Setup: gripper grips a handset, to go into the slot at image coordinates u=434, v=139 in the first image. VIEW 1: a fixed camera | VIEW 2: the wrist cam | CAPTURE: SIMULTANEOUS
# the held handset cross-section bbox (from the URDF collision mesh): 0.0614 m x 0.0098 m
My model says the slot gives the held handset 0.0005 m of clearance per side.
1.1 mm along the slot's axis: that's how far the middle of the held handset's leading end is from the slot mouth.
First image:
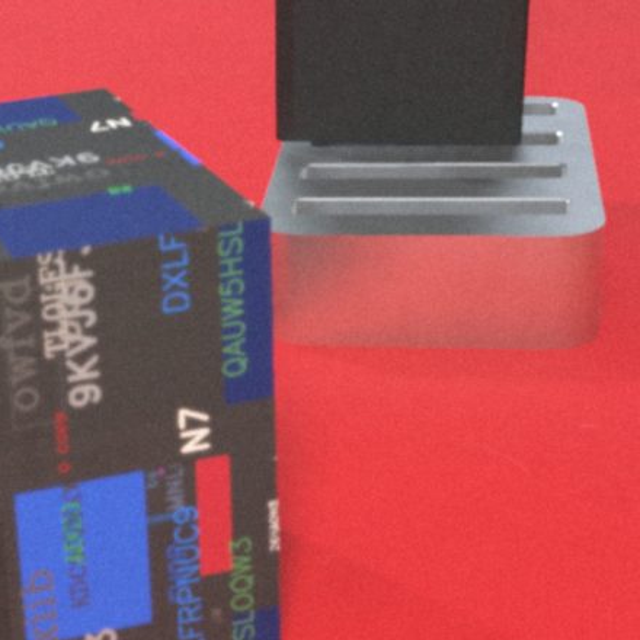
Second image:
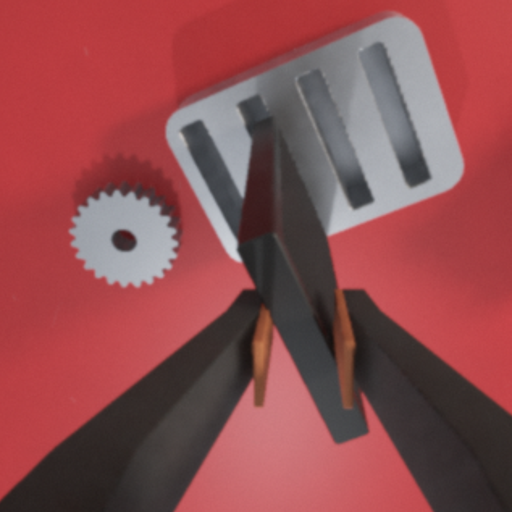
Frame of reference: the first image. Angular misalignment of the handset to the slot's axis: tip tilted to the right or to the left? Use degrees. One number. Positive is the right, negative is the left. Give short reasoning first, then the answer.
Tip at (397,137)
30 mm back along its center line: (400,23)
If it were straight, that would be at (397,21)
The difference has a component of 2.7 px to the right
At about 4.1 px/mm, that's 2.7 / 4.1 = 0.7 mm
Its rear end leans asin(0.7 / 30) = 1° that way, so its tip points to the left
So: -1
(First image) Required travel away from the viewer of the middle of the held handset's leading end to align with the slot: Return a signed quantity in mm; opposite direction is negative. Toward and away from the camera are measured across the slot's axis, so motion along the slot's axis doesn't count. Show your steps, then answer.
The first image: tip at (397,137), slot at (434,139)
The second image: tip at (292,184), slot at (279,166)
Let g be the gap along the axis, d the offset away from the first image's camera, and s the offset to the right in the first image
s ≈ -9.3 mm
In the first image it looks 0.5 mm out along the axis: 0.96 g + 0.29 d = 0.5
In the second image it looks 6.6 mm across the axis (right is positive): -0.85 d - 0.53 s = 6.6
Solving: g = 1.1 mm, d = -2.0 mm
So: 2.0
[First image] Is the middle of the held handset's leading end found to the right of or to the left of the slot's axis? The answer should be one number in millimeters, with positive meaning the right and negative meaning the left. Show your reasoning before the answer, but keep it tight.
Tip at (397,137), slot at (434,139)
Gap along the axis ≈ 1.1 mm
Pushed straight in, it lands at (397,141)
Its miss has a component of 37.0 px to the left
Scale that way ≈ 3.99 px/mm
Offset = 37.0 / 3.99 = 9.3 mm
So: -9.3
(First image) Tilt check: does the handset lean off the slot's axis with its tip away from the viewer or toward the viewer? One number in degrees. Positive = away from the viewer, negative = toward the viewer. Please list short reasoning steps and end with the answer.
Tip at (397,137)
30 mm back along its center line: (400,23)
If it were straight, that would be at (397,21)
The difference has a component of 1.7 px toward the viewer
At about 0.94 px/mm, that's 1.7 / 0.94 = 1.8 mm
Its rear end leans asin(1.8 / 30) = 3° that way, so its tip points away from the viewer
So: 3
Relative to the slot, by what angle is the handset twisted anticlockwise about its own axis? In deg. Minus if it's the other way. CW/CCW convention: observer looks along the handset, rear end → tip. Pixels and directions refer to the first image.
-1
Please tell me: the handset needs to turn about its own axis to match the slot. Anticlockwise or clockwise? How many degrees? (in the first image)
Anticlockwise, 1°
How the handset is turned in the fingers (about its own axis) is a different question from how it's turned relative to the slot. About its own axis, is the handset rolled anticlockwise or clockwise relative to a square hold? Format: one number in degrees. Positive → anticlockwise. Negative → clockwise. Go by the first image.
23
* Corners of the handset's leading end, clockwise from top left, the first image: (280,129), (519,133), (519,145), (277,141)
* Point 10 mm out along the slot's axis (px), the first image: (434,101)
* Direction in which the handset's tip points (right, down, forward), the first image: [0.07, 0.89, 0.45]
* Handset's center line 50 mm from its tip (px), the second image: (296,228)
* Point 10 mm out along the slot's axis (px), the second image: (278,174)
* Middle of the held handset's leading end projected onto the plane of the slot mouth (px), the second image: (292,183)
